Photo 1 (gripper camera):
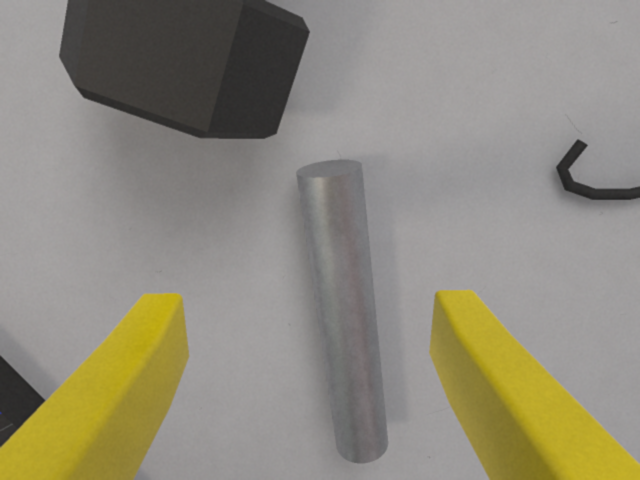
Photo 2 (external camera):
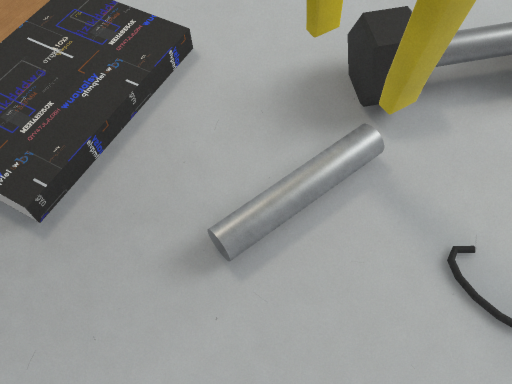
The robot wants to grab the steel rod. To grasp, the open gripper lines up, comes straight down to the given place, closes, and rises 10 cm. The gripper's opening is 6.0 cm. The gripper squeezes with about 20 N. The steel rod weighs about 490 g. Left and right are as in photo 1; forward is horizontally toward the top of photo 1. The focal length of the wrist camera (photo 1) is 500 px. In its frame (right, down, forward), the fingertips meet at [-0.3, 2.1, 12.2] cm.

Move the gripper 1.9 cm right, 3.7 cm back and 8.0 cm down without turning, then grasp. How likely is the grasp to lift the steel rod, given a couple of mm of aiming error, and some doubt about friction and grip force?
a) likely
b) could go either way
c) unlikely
a

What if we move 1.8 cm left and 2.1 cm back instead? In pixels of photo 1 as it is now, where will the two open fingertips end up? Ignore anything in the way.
[123, 397] and [356, 393]

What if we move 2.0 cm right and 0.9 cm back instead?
[271, 356] and [509, 352]
